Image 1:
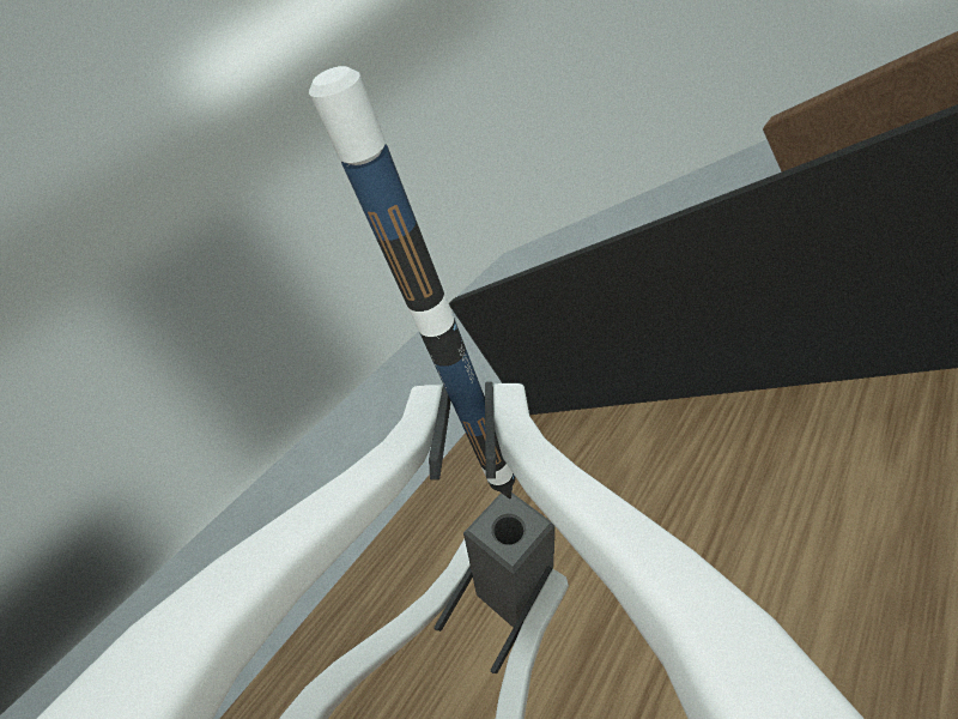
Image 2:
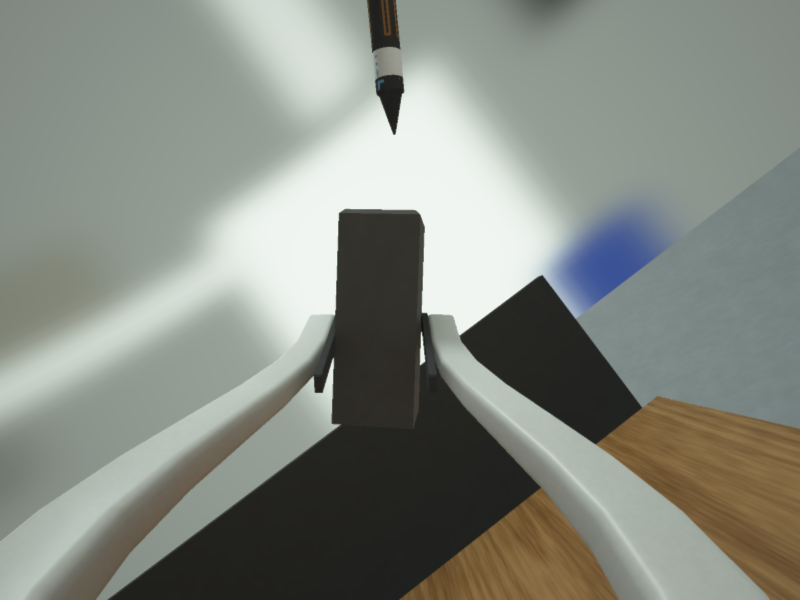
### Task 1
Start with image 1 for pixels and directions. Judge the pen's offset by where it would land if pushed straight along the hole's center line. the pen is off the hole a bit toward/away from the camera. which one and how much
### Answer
toward, 0.8 mm

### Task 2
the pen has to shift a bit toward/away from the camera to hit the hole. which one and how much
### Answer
away, 0.8 mm

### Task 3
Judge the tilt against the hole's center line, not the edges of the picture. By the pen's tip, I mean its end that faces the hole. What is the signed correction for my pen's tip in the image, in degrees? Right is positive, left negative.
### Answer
-10°

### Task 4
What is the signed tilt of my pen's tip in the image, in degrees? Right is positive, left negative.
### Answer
10°

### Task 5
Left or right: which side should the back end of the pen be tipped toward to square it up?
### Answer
Right

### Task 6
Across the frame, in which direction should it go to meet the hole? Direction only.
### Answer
left

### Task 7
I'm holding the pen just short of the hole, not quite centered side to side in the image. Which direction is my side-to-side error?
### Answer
Rightward.
